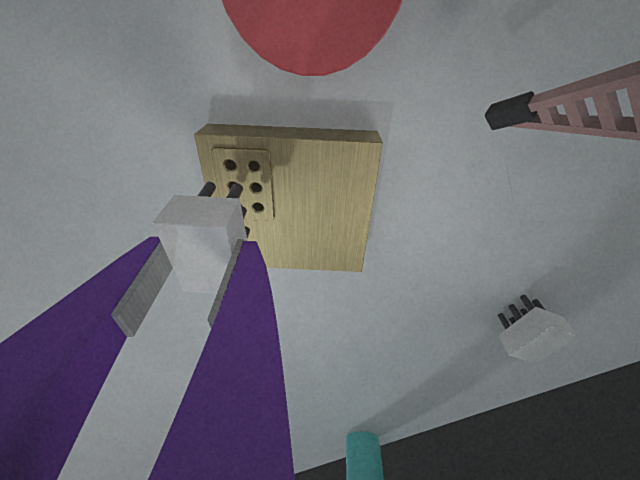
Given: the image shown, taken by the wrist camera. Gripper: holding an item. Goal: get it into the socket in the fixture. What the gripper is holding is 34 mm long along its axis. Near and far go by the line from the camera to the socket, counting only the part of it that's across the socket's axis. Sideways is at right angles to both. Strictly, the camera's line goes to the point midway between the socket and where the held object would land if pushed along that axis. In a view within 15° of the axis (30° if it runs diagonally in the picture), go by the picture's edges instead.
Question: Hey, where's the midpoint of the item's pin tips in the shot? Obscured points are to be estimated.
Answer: (229, 209)
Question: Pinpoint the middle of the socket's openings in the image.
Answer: (244, 187)
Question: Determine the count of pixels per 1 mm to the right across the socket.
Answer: 2.0
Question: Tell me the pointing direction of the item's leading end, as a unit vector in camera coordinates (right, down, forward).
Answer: [0.07, -0.66, 0.75]
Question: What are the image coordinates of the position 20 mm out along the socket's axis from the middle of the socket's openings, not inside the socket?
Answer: (234, 207)
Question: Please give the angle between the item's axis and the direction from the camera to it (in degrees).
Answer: 41°
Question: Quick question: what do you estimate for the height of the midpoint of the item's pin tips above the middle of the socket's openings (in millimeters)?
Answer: 23.3 mm
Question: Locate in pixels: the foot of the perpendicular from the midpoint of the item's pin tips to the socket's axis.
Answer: (232, 210)
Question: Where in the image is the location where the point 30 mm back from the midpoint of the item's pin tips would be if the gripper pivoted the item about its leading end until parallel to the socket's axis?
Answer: (206, 250)
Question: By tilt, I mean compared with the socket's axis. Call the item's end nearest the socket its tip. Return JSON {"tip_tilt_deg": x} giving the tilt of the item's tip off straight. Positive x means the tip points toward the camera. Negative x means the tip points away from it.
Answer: {"tip_tilt_deg": 6}
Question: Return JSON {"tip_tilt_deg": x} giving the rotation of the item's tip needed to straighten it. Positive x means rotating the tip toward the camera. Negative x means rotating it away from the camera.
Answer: {"tip_tilt_deg": -6}
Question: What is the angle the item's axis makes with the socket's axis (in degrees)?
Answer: 6°
